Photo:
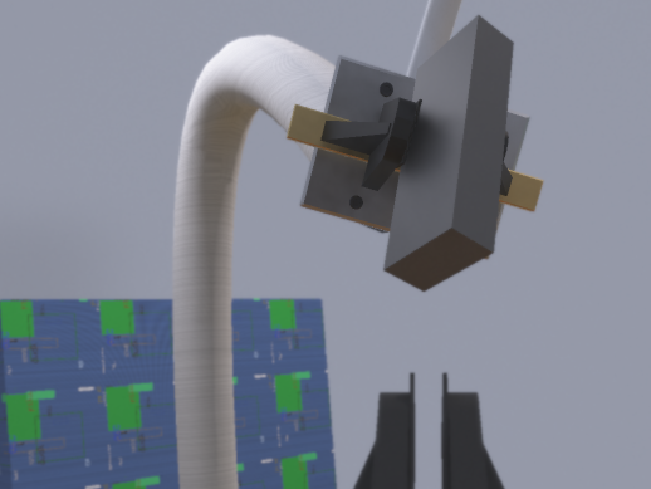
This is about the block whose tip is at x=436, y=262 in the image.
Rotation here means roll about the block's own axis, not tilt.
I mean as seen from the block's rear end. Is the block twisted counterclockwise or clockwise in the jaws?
counterclockwise

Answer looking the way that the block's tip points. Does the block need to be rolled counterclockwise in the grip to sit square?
no

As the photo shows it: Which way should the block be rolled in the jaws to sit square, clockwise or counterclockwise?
counterclockwise
